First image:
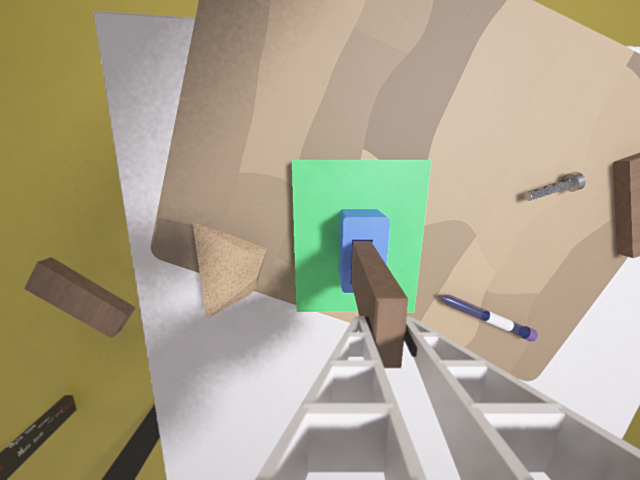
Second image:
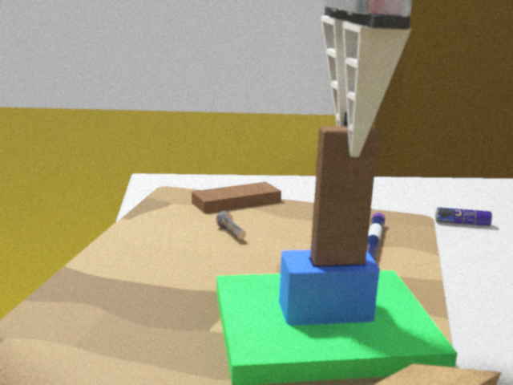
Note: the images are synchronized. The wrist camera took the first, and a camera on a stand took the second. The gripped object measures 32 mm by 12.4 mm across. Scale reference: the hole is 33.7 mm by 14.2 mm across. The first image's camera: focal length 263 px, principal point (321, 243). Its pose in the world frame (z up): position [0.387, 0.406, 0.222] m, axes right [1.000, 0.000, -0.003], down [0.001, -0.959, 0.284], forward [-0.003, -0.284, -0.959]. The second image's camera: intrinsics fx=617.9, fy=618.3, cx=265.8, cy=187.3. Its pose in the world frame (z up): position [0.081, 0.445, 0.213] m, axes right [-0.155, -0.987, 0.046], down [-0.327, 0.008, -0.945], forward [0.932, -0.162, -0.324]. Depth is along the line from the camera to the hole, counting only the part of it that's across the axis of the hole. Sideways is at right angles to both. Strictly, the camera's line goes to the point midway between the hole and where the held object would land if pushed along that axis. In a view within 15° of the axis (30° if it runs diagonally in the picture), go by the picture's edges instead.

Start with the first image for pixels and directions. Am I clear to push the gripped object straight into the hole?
Yes. It's lined up and straight, so push it straight in.

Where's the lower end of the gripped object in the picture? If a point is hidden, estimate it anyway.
(360, 262)

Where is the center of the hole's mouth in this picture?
(361, 262)

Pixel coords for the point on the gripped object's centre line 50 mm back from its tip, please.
(374, 296)

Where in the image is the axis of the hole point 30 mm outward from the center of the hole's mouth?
(368, 280)

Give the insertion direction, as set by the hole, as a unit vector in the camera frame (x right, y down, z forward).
[0.00, -0.28, 0.96]

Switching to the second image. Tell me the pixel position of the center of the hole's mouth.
(337, 261)

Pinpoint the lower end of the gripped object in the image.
(337, 261)

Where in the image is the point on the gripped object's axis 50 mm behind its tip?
(344, 184)

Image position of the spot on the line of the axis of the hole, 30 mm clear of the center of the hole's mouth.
(341, 216)

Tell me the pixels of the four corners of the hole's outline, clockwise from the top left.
(308, 257), (360, 255), (367, 265), (313, 267)

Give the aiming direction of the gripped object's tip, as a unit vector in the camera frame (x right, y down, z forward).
[-0.04, 0.94, 0.33]

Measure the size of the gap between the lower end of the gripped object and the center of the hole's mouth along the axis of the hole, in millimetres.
0 mm

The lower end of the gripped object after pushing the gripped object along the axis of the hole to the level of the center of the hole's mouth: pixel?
(337, 261)

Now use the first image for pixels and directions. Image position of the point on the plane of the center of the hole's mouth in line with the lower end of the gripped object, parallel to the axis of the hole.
(360, 262)
